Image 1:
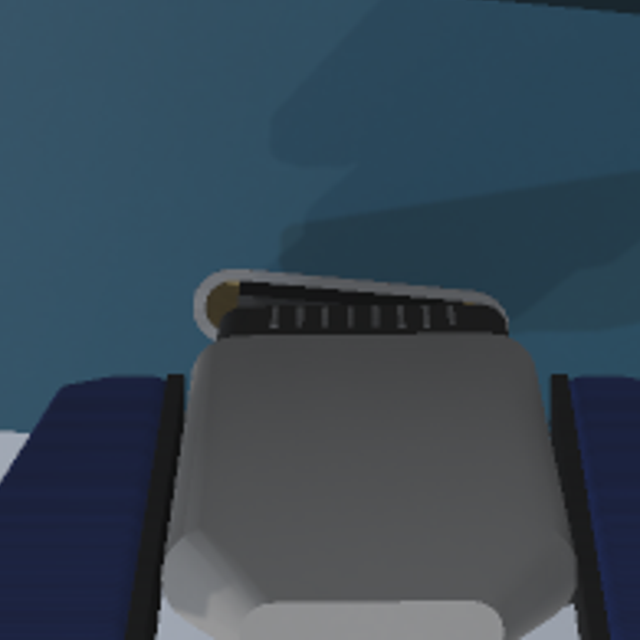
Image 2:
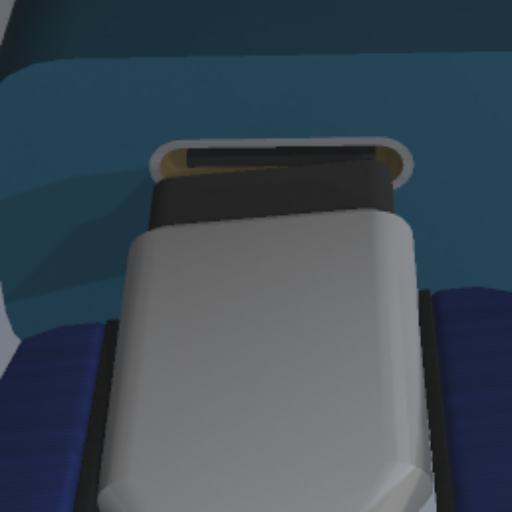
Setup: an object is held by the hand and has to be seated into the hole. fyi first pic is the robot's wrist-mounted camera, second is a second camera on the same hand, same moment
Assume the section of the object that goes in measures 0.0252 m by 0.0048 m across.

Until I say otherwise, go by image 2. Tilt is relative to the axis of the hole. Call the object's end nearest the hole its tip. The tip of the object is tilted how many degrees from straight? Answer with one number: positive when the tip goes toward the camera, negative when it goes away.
+6°
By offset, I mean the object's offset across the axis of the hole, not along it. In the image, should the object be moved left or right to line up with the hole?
Right
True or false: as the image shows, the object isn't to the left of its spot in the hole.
False
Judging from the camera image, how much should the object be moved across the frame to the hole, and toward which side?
1.0 mm toward the right
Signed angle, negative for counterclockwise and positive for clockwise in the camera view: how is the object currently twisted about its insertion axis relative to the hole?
-6°
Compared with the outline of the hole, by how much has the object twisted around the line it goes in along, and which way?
Anticlockwise, 6°.
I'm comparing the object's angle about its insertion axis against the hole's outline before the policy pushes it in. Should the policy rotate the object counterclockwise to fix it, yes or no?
No.
